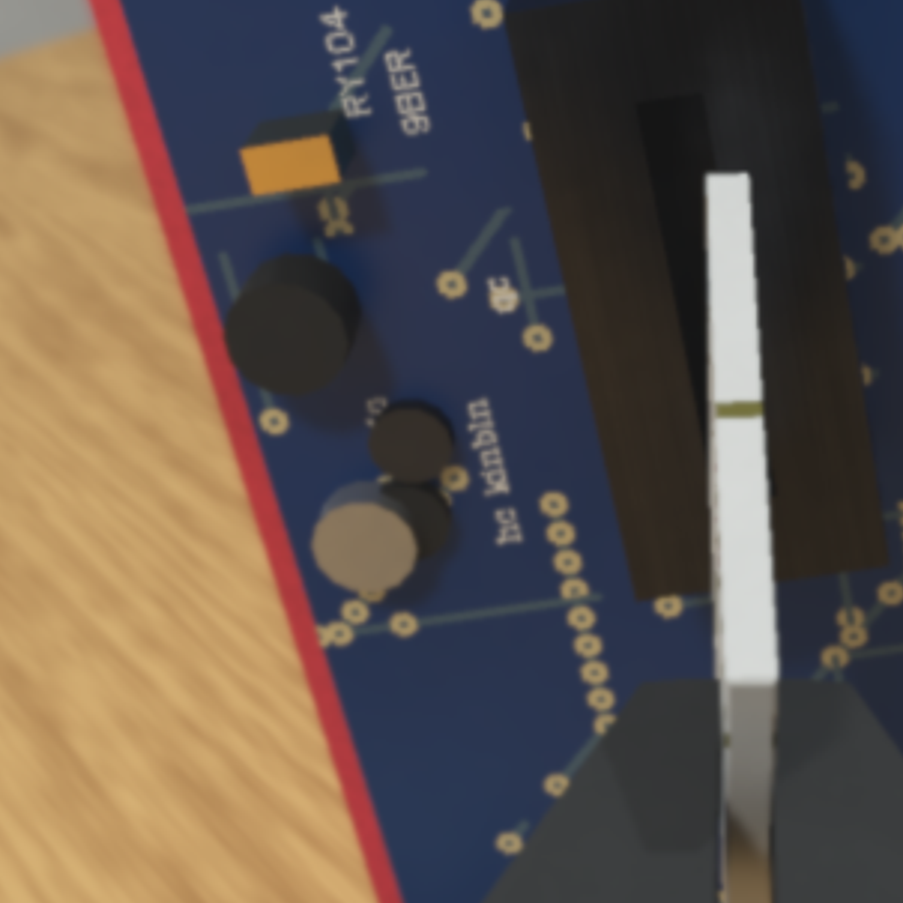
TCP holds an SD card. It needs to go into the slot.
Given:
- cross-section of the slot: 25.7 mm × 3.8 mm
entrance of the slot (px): [709, 308]
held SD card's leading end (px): [727, 339]
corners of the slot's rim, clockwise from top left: [634, 102], [702, 91], [777, 495], [715, 504]
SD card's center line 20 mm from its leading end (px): [739, 626]
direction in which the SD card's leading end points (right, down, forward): [-0.04, -0.70, 0.71]
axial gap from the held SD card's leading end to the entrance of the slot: 4.0 mm
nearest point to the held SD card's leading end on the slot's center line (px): [708, 338]
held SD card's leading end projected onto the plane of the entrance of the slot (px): [728, 310]
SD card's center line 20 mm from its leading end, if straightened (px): [724, 522]
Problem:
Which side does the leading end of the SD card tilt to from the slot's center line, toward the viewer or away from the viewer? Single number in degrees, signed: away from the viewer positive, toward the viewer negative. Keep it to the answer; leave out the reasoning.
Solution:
-19
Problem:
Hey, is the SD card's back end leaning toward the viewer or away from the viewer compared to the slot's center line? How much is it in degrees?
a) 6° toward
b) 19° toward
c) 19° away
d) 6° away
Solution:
c
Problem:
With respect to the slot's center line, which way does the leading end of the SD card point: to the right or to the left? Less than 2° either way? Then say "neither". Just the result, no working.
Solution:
left
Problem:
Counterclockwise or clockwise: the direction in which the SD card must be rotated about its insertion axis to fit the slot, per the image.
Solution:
counterclockwise
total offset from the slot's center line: 1.1 mm
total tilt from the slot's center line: 19°
